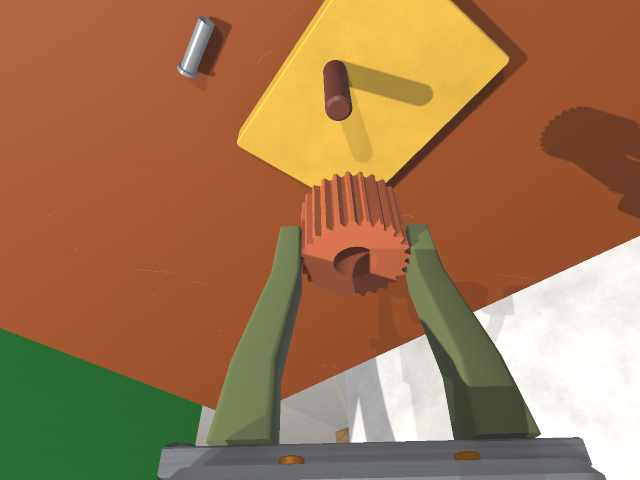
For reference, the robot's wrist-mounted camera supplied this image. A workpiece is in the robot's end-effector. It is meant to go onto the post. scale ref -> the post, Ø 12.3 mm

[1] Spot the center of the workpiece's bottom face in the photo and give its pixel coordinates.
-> (349, 211)
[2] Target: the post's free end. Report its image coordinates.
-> (338, 110)
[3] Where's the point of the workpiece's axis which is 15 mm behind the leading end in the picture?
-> (353, 242)
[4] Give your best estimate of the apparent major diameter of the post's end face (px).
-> 21
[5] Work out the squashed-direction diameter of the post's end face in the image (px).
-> 19
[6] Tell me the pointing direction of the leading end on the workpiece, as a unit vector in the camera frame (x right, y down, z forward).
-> [-0.02, -0.70, 0.72]
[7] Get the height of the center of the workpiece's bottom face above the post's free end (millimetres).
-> 67.2
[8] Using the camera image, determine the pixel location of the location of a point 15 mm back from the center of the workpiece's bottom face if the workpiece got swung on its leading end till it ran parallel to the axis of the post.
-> (353, 242)
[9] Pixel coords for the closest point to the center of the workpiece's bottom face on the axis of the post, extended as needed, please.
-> (349, 205)
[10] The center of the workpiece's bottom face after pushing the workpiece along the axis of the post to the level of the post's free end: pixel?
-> (339, 115)
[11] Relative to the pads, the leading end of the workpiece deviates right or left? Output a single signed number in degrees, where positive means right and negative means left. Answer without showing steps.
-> 0
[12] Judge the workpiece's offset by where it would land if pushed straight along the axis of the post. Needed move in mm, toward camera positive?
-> 2.7 mm
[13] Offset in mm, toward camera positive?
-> -2.7 mm
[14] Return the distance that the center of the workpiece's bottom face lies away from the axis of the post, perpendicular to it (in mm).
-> 2.7
